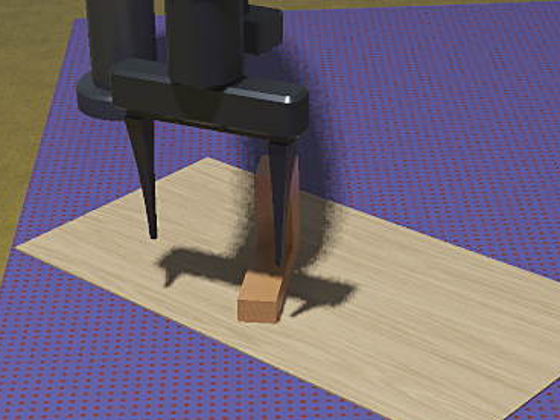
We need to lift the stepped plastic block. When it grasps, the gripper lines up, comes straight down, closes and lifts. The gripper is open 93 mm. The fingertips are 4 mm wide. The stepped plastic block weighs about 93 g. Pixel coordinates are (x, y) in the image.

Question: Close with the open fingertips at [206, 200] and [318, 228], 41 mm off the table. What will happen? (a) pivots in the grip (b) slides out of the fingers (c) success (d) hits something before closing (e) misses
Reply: b
